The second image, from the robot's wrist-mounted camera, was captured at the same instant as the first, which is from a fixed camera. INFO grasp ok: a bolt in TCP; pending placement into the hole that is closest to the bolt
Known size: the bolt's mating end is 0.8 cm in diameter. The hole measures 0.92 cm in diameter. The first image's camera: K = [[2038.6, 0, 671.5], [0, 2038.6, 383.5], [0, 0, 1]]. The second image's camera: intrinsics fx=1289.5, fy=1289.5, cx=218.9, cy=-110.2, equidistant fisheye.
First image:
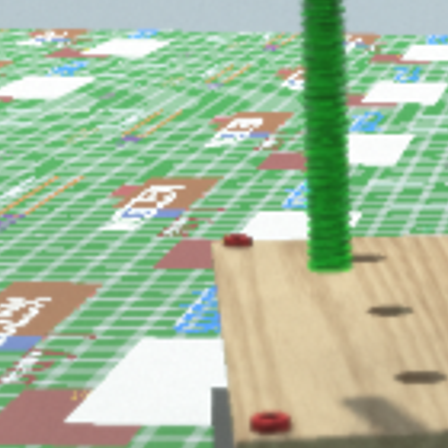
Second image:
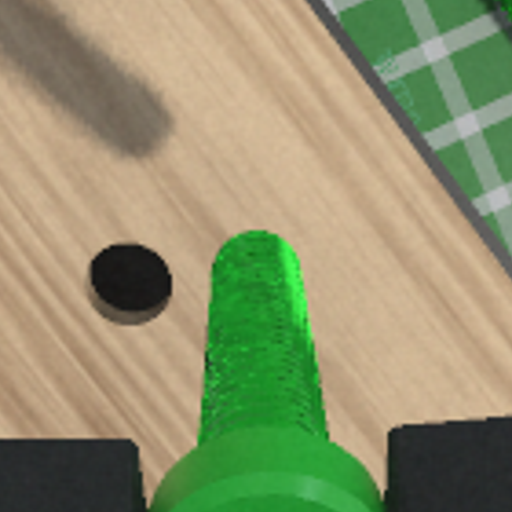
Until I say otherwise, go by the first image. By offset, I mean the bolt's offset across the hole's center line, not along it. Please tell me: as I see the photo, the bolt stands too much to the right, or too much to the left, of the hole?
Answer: Too much to the left

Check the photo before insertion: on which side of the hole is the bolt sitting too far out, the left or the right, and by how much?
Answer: The left, 14.8 mm
